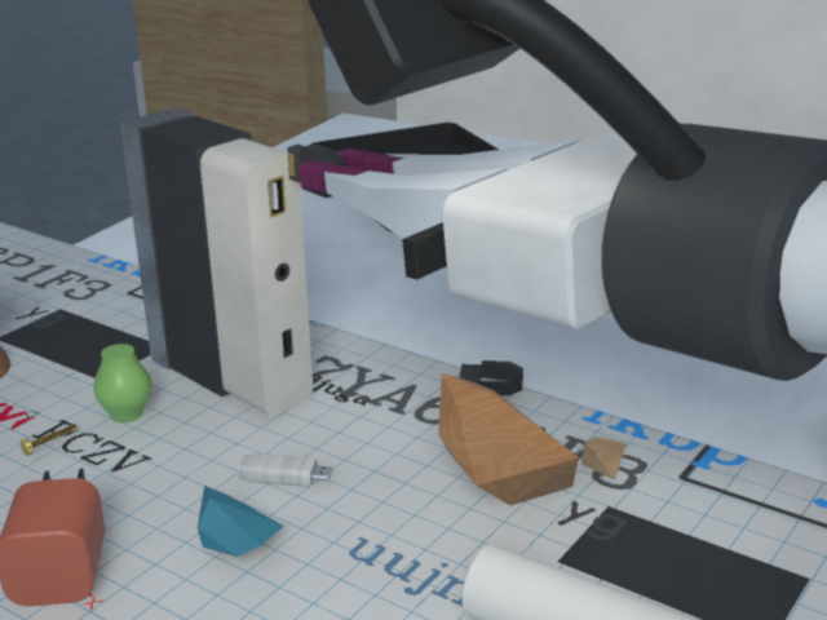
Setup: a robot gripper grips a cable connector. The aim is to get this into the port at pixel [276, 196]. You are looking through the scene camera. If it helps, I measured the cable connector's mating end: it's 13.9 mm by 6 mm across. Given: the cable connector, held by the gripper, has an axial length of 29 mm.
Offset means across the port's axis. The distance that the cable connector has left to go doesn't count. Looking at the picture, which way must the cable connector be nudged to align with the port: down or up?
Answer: Down

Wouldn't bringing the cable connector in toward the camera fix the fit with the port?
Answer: Yes

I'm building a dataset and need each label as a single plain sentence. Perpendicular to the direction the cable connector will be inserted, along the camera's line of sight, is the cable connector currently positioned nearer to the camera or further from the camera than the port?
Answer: It is positioned further from the camera.
